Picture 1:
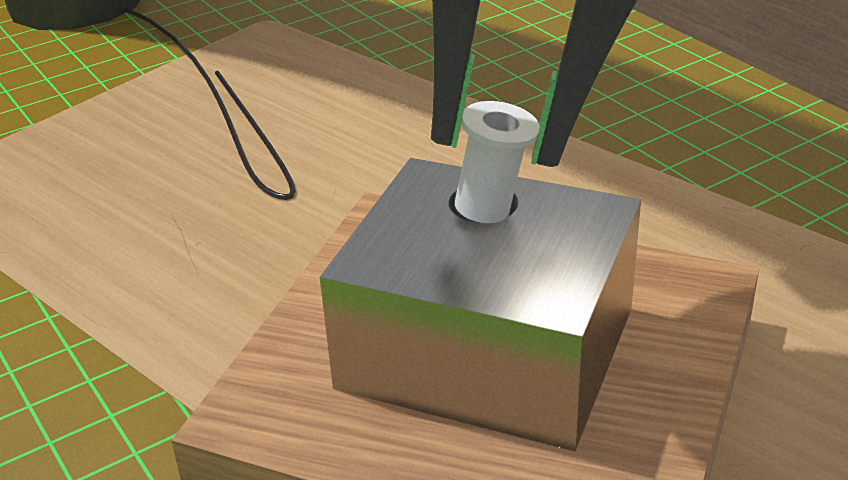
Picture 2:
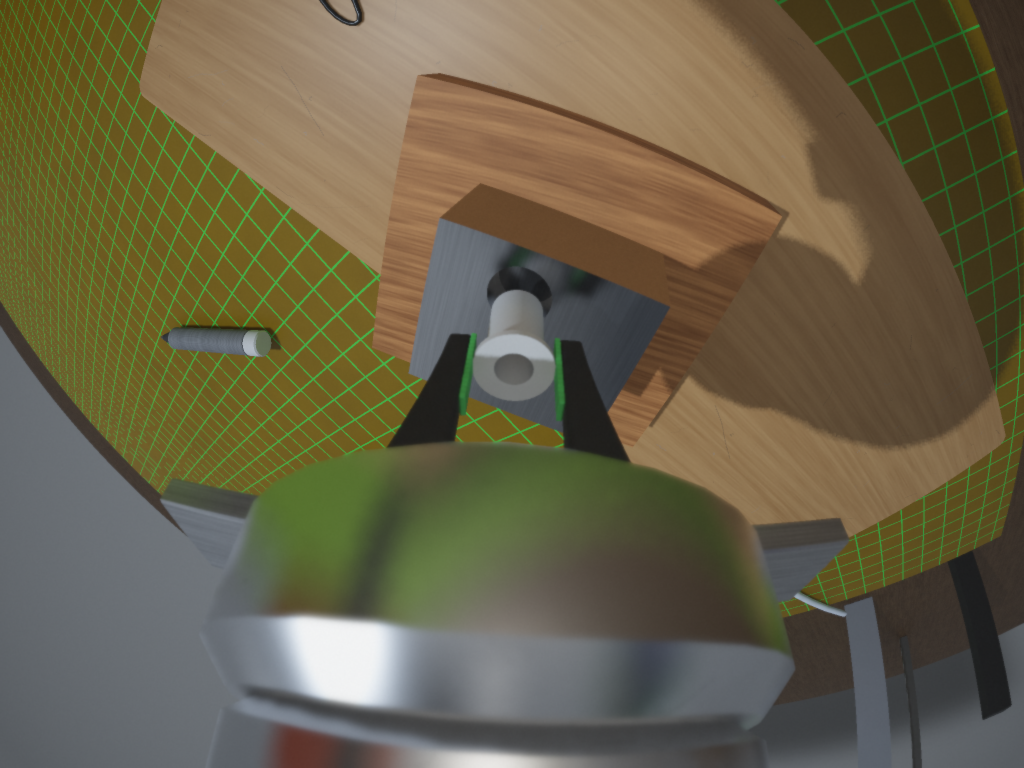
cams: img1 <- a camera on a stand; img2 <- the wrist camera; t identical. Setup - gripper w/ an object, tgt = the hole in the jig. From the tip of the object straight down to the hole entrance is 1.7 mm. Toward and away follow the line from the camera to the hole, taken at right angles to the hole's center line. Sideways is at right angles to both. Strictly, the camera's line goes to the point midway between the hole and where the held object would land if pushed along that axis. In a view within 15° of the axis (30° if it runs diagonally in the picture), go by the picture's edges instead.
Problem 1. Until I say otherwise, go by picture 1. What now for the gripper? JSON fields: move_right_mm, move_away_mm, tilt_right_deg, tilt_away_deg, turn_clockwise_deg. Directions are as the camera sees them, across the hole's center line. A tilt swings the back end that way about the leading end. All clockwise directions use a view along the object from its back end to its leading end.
{"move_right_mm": 0.4, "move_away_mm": 4.7, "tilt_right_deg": -11, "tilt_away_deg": 0, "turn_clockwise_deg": 0}
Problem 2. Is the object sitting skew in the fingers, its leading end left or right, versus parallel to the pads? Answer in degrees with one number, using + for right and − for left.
0
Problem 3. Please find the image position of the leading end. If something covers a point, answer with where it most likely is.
(482, 206)
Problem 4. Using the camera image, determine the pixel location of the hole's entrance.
(483, 202)
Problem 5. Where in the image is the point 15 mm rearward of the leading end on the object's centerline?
(491, 163)
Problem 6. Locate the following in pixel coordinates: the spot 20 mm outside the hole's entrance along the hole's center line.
(482, 143)
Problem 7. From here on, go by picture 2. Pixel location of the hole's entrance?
(519, 297)
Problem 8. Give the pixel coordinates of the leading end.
(517, 312)
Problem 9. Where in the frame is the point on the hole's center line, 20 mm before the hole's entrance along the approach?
(502, 331)
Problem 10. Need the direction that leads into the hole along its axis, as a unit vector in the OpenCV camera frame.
[0.22, -0.60, 0.76]
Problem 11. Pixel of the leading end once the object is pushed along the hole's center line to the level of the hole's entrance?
(518, 310)
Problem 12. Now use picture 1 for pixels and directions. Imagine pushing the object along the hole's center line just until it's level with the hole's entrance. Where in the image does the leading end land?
(482, 211)
